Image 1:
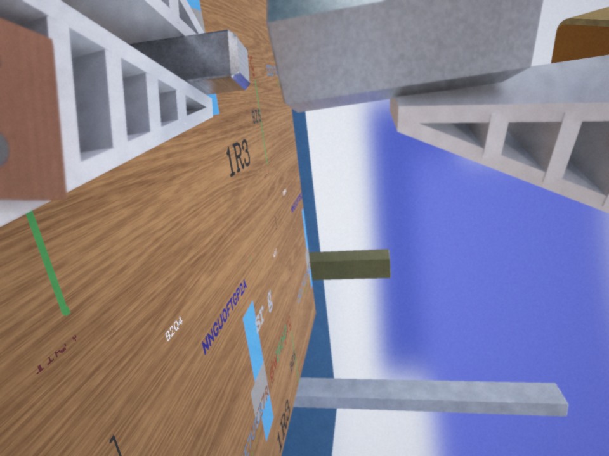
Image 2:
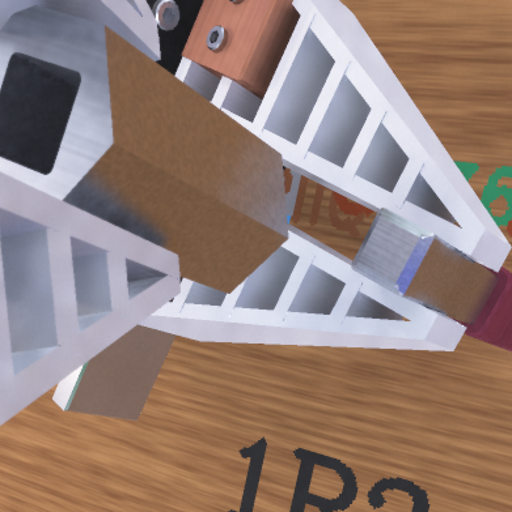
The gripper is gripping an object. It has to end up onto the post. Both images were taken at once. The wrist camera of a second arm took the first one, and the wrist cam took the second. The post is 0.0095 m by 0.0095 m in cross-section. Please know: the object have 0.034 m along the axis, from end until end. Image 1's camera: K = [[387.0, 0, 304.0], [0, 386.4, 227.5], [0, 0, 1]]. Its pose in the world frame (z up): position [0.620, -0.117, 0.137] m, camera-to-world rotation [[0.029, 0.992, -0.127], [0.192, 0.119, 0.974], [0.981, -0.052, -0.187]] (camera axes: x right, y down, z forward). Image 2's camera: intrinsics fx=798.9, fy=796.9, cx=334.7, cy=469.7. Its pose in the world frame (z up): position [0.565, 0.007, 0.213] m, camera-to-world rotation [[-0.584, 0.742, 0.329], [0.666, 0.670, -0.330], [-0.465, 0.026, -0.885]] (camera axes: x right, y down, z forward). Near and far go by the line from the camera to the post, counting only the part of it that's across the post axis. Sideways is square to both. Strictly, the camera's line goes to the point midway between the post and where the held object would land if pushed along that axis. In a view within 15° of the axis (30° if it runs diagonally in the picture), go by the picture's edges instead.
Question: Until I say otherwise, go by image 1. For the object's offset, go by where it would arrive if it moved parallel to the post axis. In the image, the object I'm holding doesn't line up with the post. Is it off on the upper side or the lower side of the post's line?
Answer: upper
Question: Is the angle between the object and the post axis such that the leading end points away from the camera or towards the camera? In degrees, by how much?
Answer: 1° towards
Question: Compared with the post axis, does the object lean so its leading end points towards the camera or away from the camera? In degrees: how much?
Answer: 1° towards
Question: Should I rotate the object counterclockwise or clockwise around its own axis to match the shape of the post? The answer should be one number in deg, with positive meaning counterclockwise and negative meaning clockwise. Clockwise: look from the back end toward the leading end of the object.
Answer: -7
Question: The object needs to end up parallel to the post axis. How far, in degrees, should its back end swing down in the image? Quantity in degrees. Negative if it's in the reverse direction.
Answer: 2
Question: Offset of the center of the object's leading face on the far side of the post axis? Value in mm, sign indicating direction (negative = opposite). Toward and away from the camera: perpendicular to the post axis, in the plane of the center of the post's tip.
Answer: -19.2
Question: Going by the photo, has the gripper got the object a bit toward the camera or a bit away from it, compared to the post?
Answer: A bit toward the camera, 19.2 mm.
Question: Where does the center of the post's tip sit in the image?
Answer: (243, 60)
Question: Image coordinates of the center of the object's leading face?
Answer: (282, 46)
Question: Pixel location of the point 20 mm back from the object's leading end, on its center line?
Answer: (412, 23)
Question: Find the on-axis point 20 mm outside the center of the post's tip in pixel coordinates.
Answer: (339, 48)
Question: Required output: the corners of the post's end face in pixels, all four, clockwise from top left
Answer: (235, 33), (248, 49), (250, 85), (238, 73)
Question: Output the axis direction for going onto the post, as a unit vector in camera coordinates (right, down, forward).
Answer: [-0.98, 0.05, 0.17]
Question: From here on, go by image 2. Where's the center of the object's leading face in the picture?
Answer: (224, 213)
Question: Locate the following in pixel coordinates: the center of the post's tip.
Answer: (387, 249)
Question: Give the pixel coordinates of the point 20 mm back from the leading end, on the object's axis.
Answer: (126, 162)
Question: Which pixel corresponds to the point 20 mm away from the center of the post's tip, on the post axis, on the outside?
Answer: (320, 213)
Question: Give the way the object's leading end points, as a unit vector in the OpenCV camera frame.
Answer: [0.42, -0.01, 0.91]
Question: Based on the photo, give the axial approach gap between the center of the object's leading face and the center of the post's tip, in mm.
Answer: 12.1
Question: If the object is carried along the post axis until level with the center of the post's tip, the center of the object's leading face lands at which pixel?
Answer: (271, 234)
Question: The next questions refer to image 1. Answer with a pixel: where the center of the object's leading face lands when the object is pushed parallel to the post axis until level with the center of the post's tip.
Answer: (210, 56)
